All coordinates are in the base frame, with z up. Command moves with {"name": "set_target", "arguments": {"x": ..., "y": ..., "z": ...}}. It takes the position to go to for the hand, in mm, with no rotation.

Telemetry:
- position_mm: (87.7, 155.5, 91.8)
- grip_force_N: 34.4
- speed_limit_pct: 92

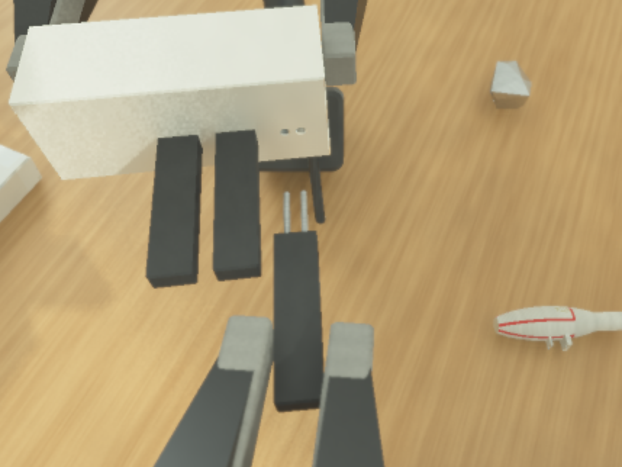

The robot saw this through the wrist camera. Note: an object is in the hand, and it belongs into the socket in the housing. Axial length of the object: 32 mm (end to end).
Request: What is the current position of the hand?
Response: (87.7, 155.5, 91.8)
